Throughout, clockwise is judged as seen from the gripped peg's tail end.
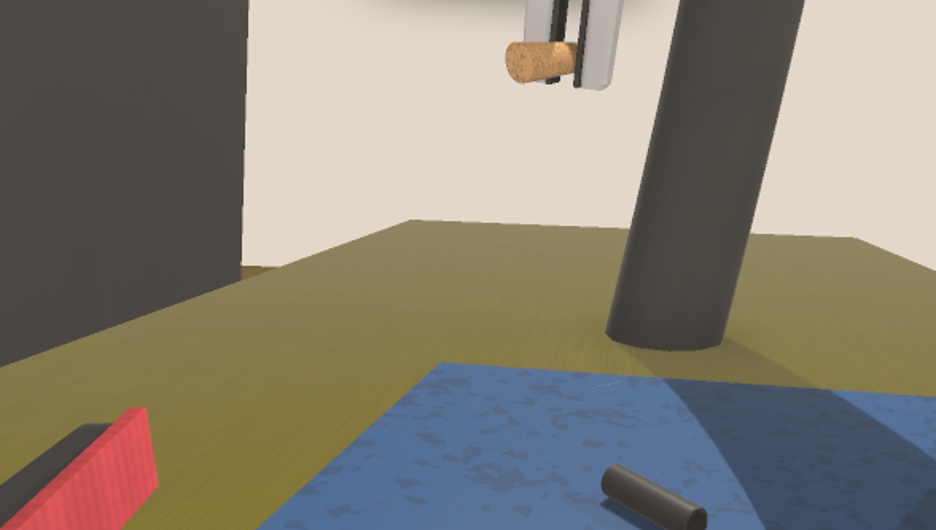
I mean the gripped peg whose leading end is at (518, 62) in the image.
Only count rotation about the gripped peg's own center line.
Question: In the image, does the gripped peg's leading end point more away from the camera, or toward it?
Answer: toward
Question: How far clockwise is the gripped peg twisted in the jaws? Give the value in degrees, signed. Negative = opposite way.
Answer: 20
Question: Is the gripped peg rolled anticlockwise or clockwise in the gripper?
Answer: clockwise
